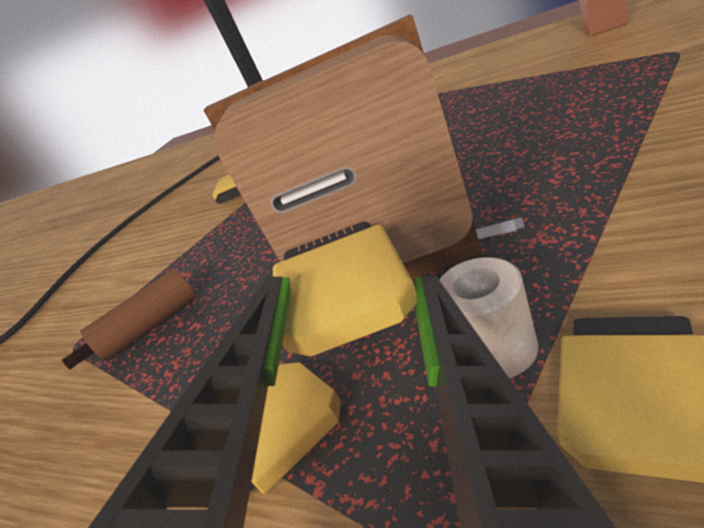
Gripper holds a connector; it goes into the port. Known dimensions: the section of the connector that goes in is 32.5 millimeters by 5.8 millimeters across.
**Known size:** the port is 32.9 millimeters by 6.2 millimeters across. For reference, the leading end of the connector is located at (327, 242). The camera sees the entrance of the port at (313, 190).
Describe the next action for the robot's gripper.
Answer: Swing the connector's tail end 6° to the left and 3° away from the viewer, pivoting on its tip. Twist it 3° anticlockwise, as seen from its tail end. Move the connector 4.7 mm to the left and 10.3 mm toward the viewer. Then slide it straight in.

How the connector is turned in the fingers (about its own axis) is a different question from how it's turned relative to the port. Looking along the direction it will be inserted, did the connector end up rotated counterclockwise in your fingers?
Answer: Yes

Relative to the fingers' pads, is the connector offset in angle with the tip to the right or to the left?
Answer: left
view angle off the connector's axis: 28°
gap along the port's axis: 21.9 mm
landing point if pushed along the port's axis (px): (326, 214)
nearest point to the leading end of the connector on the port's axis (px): (313, 216)
